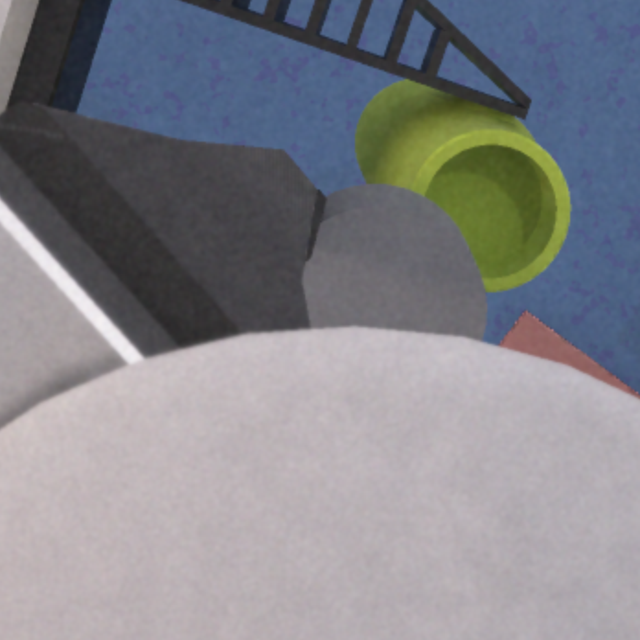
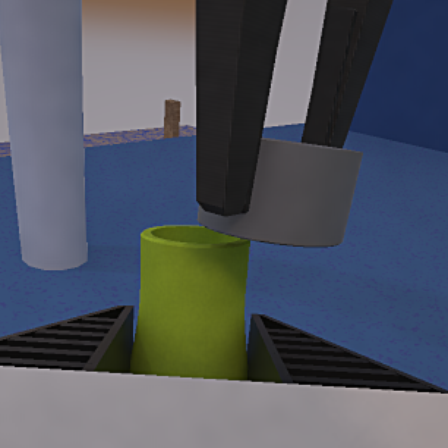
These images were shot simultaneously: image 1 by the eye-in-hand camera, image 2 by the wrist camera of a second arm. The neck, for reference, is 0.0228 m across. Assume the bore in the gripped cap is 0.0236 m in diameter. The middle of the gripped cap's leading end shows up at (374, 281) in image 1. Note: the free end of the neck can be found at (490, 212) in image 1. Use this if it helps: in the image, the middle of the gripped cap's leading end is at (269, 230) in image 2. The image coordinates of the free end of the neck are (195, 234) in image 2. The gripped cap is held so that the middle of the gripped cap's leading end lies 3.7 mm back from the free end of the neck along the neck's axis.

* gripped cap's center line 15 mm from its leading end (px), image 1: (378, 312)
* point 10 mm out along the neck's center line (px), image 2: (198, 183)
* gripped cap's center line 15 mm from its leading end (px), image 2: (284, 141)
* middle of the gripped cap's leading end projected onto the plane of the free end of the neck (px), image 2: (267, 250)
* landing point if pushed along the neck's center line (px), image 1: (372, 276)
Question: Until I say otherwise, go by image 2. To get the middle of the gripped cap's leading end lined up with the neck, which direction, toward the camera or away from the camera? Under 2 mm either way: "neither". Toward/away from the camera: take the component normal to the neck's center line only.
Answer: away
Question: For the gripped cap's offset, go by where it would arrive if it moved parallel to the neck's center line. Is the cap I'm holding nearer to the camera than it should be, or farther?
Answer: It's nearer than it should be.
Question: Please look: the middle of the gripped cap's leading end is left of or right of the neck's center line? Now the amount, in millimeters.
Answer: right, 14.2 mm
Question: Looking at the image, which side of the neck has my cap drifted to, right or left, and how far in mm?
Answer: Right, 14.2 mm
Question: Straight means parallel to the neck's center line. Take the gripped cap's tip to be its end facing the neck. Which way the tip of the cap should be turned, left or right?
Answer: It should be turned to the right.
